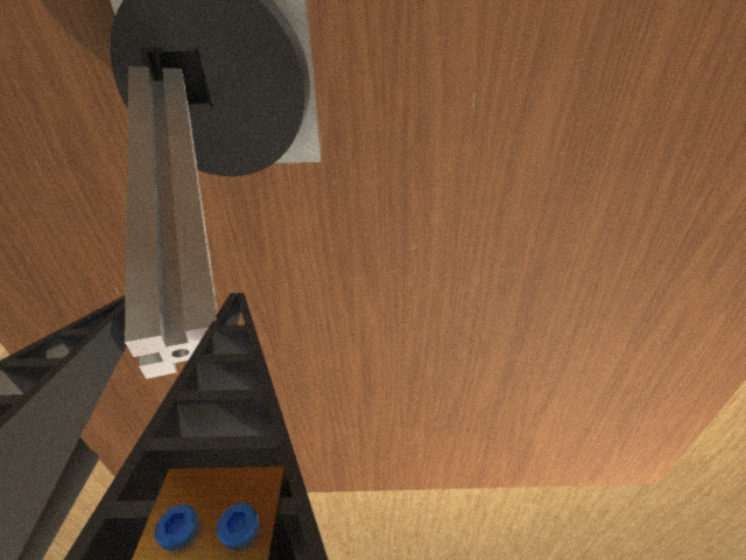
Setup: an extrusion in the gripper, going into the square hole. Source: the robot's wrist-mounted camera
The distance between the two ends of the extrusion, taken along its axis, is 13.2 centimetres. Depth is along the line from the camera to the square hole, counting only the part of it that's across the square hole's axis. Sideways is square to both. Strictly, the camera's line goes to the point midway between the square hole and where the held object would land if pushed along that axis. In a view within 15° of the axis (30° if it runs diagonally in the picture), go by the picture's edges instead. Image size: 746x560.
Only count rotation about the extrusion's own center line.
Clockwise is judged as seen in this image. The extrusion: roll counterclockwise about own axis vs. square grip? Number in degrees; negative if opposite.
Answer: -13
